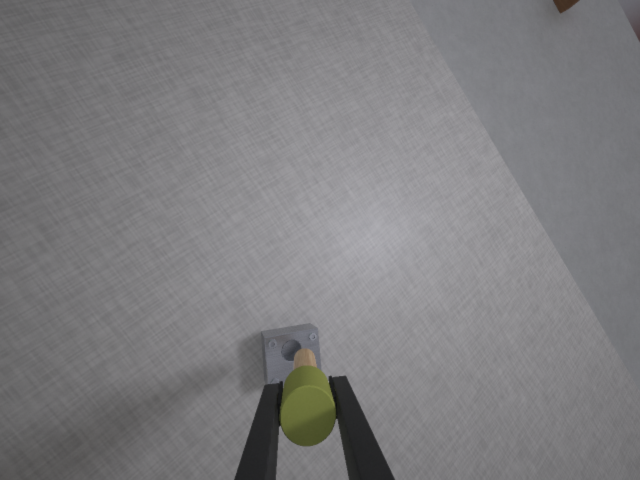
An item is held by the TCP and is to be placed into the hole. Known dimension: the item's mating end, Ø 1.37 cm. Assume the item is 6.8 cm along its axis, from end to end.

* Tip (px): (304, 359)
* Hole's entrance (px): (292, 350)
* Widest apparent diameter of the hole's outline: 22 px
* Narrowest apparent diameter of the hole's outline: 19 px
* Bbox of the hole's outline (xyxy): [282, 340, 301, 361]
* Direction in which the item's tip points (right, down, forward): [-0.08, 0.13, 0.99]
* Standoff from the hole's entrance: 36.2 mm
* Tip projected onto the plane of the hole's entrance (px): (292, 345)
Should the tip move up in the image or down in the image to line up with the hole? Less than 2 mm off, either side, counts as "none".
Down
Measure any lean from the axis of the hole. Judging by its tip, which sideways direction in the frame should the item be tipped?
Left
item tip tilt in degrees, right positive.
14.3
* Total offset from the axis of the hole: 4.3 mm
